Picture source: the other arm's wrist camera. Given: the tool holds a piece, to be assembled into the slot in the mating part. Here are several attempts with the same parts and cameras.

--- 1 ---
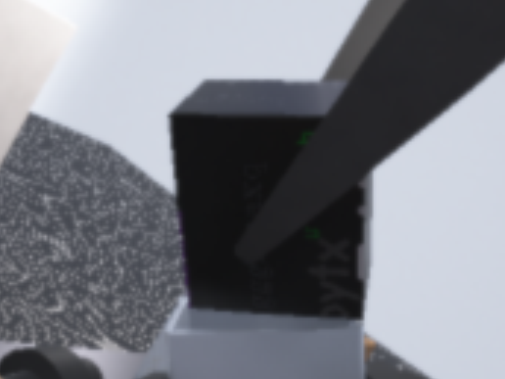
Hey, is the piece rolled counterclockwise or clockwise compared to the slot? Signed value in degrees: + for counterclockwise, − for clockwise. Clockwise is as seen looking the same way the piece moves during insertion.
-10

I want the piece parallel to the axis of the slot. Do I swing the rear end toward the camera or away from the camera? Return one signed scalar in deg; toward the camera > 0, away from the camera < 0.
-16

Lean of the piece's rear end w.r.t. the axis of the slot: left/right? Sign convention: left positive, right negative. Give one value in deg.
0

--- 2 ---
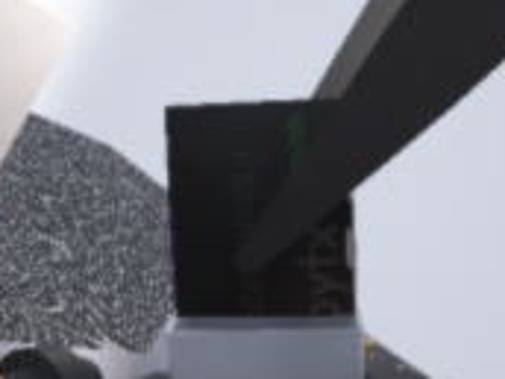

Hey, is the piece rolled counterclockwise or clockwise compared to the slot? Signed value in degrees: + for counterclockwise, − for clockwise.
-6

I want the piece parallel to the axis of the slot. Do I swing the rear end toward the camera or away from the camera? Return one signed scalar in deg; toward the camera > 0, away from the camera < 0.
3

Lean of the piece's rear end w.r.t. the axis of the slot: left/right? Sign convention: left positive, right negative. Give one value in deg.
0
